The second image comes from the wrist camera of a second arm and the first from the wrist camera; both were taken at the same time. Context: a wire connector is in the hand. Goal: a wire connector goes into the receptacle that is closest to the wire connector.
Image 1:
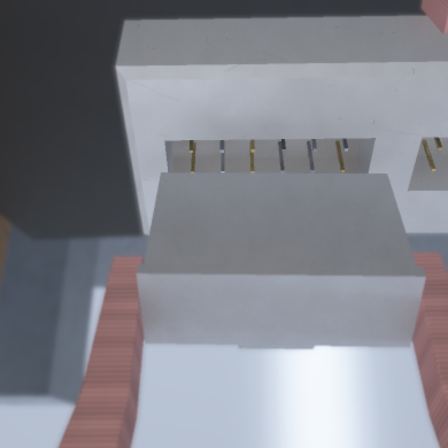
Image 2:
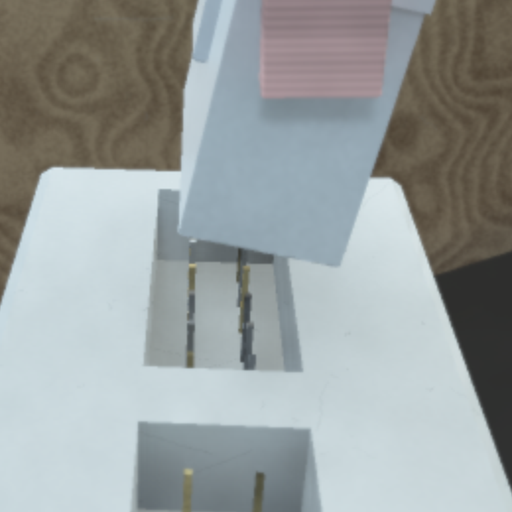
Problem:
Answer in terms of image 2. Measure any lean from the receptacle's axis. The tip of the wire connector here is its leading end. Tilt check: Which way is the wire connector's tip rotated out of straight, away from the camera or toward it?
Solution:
The tip is rotated 2° toward the camera.
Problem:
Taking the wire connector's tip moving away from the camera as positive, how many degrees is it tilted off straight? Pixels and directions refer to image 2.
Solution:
-2°
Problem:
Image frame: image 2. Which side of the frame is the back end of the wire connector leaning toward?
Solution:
Right
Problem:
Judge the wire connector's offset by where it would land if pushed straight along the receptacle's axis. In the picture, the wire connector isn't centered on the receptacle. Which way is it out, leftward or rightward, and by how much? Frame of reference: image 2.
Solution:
Rightward, 2.4 mm
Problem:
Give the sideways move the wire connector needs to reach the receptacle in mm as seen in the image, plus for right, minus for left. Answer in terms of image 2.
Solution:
-2.4 mm
